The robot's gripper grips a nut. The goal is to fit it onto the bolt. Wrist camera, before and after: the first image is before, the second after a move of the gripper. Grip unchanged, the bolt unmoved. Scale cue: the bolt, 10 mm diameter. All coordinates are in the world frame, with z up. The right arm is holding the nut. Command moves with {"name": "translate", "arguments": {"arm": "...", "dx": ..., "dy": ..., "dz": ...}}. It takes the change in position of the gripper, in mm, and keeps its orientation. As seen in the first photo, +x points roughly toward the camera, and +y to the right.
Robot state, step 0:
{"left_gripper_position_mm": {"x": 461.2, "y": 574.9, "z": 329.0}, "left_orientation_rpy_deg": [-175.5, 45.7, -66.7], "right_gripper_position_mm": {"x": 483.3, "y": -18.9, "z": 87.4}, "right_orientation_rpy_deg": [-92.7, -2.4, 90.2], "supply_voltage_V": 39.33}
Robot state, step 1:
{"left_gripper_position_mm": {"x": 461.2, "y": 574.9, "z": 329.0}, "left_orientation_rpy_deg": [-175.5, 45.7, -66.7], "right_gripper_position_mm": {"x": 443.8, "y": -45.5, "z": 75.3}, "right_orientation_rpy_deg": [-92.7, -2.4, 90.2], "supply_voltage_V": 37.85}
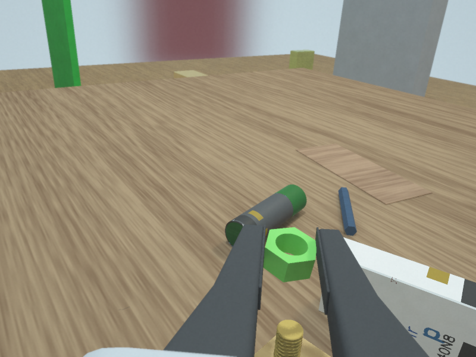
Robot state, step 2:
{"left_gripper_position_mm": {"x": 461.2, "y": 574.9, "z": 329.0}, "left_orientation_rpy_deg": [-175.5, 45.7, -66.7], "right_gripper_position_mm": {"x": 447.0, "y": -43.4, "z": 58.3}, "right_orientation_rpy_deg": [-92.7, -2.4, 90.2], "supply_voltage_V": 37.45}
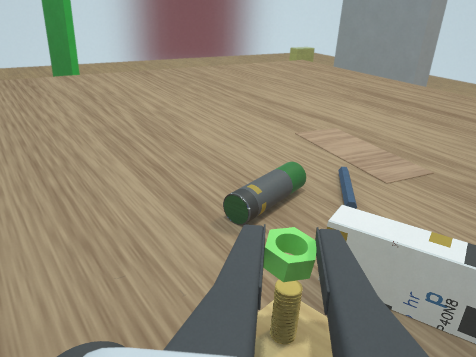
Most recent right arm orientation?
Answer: [-92.7, -2.4, 90.2]

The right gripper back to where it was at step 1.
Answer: {"name": "translate", "arguments": {"arm": "right", "dx": -3.2, "dy": -2.1, "dz": 17.0}}

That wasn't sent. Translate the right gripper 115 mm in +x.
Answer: {"name": "translate", "arguments": {"arm": "right", "dx": 115.0, "dy": 0.0, "dz": 0.0}}
